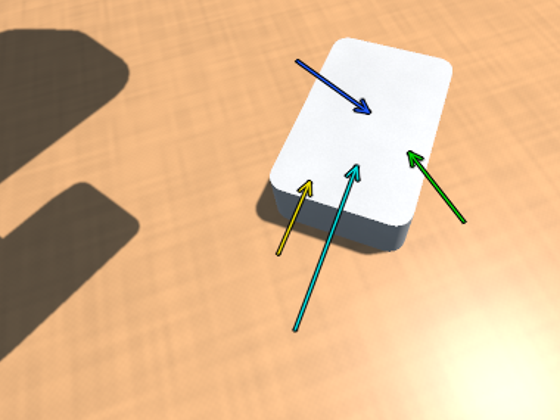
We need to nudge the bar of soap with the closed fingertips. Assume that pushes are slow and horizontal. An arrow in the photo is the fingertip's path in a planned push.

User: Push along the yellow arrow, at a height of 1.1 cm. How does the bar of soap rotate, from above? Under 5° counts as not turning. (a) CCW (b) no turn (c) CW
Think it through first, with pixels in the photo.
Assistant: The push goes from (278, 254) to (309, 182).
In the photo, it goes mostly up.
The center of mass is at (366, 135).
The push's line passes left of the center of mass.
Pushing up, left of the center of mass, turns it clockwise.
Answer: c
